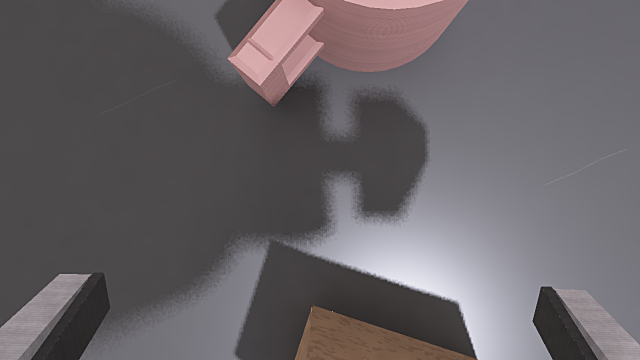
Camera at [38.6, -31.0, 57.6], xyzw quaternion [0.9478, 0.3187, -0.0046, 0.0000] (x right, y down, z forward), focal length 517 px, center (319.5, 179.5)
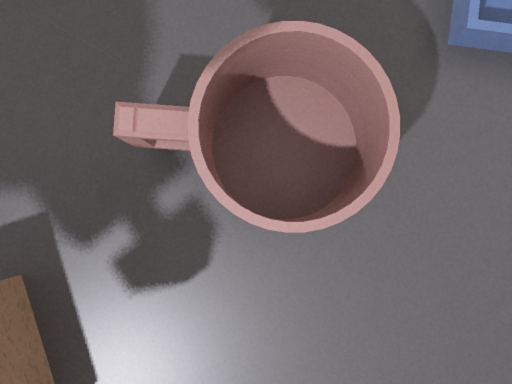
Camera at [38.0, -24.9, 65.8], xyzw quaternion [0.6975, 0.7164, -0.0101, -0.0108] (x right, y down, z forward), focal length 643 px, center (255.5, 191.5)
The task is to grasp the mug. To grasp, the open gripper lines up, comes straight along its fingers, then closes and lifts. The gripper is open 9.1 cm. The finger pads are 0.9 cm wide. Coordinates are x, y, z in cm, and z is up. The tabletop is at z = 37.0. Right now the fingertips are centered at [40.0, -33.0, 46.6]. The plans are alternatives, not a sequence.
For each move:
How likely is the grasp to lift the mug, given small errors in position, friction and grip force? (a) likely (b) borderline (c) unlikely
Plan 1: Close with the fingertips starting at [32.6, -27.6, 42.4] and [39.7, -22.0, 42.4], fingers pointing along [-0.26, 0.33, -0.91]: a
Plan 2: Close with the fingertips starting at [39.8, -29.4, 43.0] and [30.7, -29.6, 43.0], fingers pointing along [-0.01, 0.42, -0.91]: b
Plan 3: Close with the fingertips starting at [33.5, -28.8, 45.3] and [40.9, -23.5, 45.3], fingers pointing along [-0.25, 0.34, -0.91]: c
